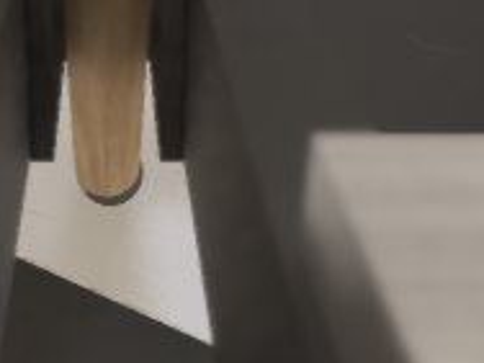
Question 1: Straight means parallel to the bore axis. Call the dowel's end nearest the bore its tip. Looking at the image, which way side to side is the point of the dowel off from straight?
Left

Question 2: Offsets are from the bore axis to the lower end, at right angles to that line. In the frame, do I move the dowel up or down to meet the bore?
down

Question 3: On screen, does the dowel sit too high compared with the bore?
Yes

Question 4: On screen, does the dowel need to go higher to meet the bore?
No

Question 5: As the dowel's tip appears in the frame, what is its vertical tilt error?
Tip tilted down

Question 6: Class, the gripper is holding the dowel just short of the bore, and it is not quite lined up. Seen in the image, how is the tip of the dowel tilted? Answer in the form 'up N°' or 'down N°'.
down 20°
